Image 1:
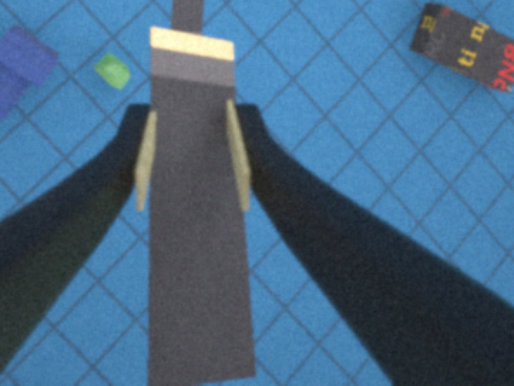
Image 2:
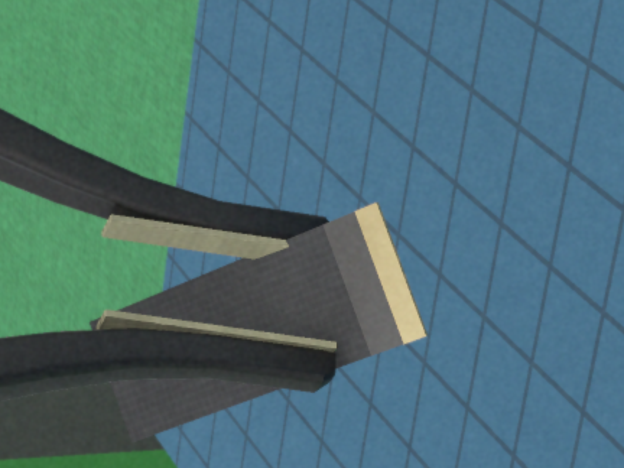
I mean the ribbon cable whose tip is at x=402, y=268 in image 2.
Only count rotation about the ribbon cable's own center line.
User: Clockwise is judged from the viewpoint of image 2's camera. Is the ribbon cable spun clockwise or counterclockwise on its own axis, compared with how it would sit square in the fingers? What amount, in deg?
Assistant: Counterclockwise, 30.4°
